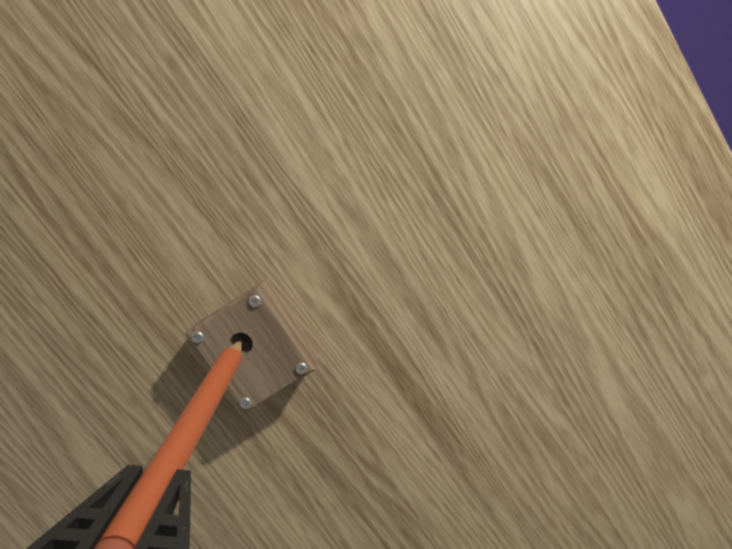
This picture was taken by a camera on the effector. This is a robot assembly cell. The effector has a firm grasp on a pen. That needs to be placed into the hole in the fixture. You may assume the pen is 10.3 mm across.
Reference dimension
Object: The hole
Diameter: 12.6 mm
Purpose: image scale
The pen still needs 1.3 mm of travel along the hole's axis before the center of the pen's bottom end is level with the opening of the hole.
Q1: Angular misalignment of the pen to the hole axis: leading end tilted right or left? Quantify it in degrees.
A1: Right, 1 degree

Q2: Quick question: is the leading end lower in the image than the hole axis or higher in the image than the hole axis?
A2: Higher

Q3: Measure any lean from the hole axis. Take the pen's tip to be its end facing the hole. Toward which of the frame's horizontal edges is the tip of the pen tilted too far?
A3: Toward the top edge
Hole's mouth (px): (240, 343)
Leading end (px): (240, 340)
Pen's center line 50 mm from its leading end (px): (209, 394)
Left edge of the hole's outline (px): (228, 344)
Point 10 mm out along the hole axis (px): (236, 350)
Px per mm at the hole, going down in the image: 1.8
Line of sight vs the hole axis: 22 degrees
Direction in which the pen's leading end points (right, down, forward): [-0.03, -0.29, 0.96]
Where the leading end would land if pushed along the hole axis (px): (241, 340)
